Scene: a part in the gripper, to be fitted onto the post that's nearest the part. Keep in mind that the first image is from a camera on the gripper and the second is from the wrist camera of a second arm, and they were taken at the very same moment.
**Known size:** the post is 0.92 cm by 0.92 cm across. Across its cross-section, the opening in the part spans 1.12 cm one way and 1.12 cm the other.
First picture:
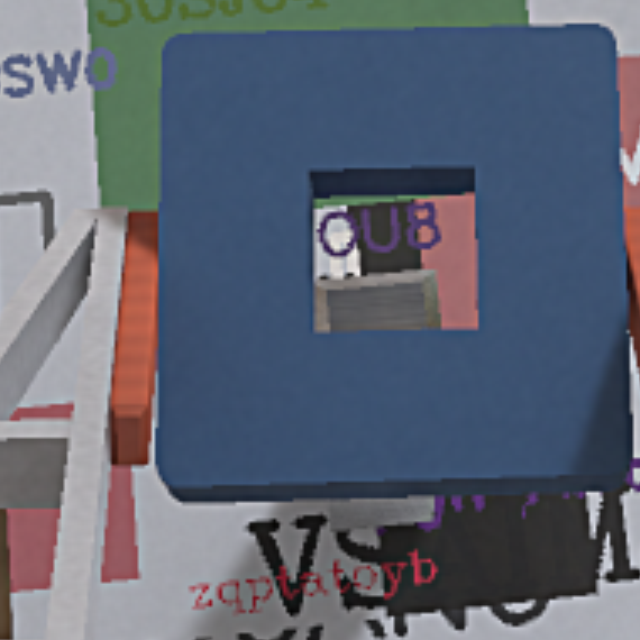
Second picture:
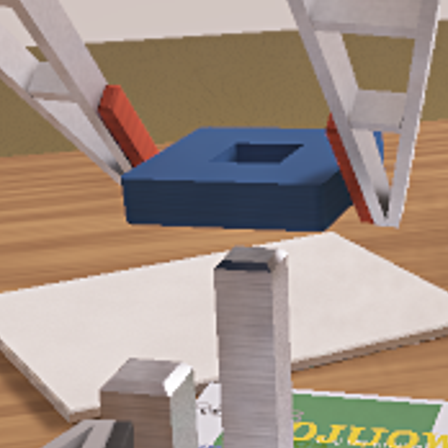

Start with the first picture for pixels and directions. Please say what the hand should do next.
Tilt the part's upper end 2° right, pivoting on its leading end. Roll it 5° counterclockwise, as seen from its upper end. Move the part 0.11 cm left and 0.21 cm down in the image. Then push it straight on.
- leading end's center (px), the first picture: (395, 273)
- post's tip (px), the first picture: (378, 332)
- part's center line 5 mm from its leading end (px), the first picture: (393, 255)
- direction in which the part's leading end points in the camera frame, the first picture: [-0.03, 0.33, 0.95]
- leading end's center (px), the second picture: (260, 198)
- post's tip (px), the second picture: (250, 254)
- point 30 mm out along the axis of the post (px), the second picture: (241, 56)
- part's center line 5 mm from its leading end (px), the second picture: (257, 166)
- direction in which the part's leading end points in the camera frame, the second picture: [0.06, 0.91, 0.41]
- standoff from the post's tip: 0.83 cm
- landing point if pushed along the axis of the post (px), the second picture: (262, 250)
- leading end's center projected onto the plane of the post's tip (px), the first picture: (394, 303)

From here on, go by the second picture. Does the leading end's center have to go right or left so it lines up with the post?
left

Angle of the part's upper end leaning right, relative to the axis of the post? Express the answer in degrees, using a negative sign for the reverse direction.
-2

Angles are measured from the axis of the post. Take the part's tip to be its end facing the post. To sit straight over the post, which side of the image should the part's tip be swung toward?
Left
